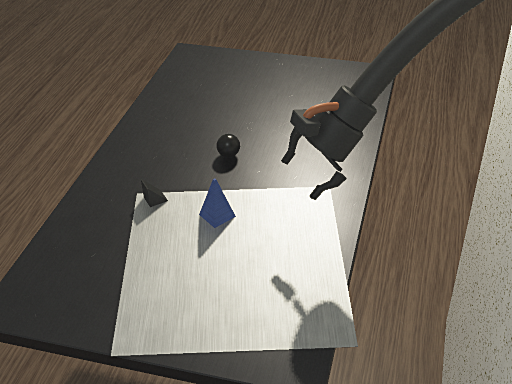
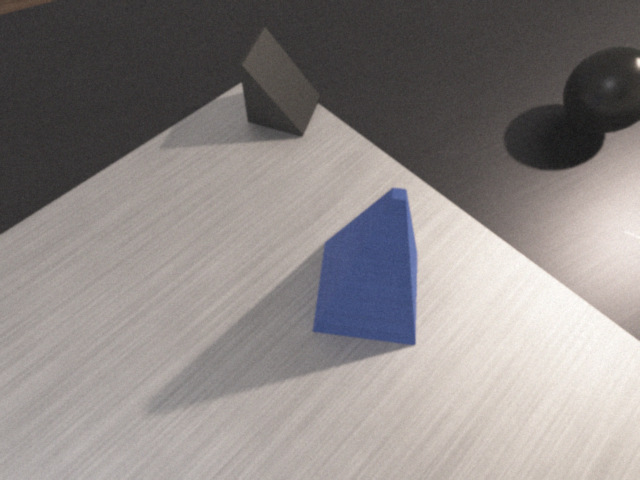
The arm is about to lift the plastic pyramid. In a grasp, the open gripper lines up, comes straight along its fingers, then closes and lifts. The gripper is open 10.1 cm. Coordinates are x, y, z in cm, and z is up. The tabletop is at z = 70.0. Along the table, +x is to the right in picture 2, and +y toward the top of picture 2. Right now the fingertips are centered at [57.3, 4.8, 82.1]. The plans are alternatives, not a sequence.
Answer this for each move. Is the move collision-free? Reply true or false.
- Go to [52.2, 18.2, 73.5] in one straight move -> true
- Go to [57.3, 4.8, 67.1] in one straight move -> false
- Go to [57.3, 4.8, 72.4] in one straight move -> true
